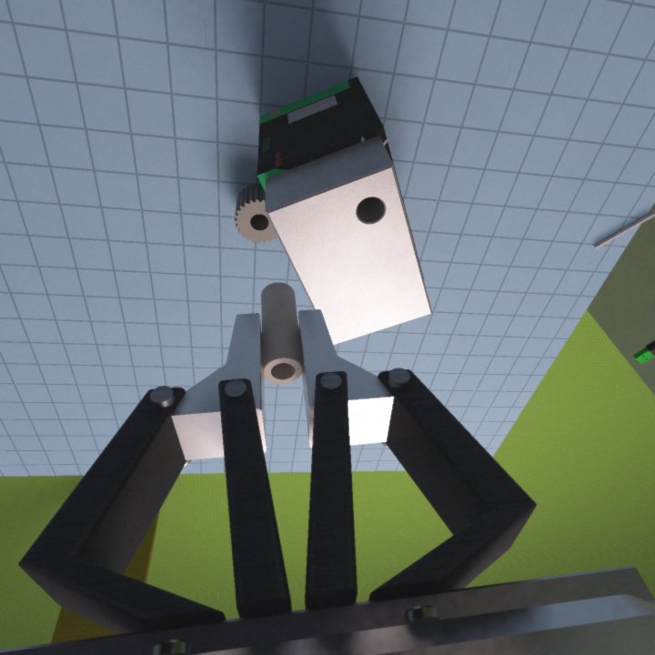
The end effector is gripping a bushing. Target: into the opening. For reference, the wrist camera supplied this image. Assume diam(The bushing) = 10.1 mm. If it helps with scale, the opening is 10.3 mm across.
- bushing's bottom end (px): (278, 295)
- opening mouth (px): (370, 210)
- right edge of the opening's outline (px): (384, 208)
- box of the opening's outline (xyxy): [357, 197, 384, 223]
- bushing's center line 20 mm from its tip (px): (281, 341)
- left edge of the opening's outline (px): (357, 213)
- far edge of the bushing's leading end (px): (281, 308)
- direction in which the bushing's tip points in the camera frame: [-0.13, -0.66, 0.74]
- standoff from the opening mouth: 42.8 mm
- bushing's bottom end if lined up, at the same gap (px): (393, 279)
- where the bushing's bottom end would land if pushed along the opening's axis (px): (276, 224)

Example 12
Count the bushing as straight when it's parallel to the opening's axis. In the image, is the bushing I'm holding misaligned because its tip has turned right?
No

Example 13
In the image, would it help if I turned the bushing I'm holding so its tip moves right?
Yes
